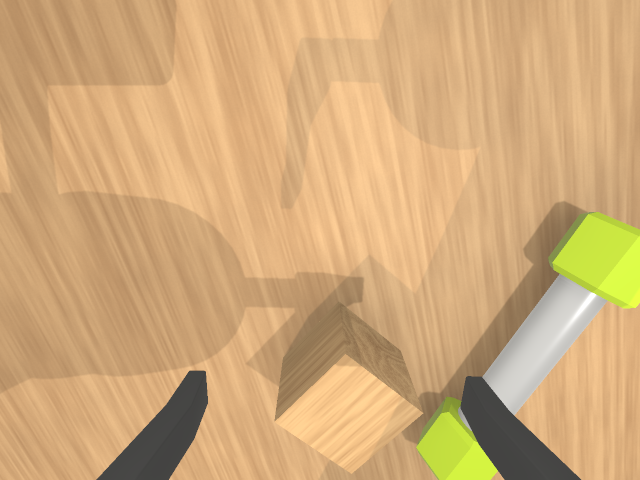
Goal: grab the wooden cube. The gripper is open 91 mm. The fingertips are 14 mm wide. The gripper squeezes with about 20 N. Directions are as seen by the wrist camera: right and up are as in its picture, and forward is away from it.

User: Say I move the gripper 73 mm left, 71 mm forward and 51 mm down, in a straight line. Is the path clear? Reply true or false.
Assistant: false

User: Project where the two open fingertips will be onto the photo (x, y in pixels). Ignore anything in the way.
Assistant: (111, 430) and (280, 433)

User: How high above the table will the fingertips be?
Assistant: 35 mm

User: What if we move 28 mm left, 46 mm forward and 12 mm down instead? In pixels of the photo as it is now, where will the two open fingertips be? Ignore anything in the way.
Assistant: (176, 374) and (367, 378)

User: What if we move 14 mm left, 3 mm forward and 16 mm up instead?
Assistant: (171, 340) and (421, 346)
